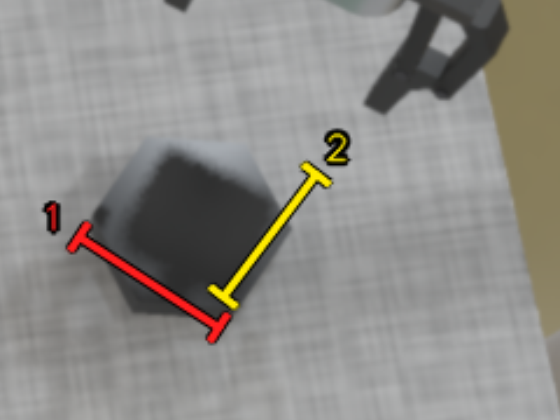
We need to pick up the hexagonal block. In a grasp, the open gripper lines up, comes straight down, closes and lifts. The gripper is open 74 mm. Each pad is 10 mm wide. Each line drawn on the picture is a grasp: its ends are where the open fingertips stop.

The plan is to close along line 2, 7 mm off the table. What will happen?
A finger hits the hexagonal block on the way in.
